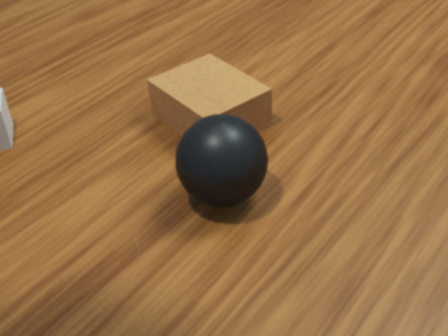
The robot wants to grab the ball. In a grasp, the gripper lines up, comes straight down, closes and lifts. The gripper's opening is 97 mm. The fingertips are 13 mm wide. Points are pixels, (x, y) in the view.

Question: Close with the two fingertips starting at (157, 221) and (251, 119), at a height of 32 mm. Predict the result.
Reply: It's held firmly, and lifts cleanly.
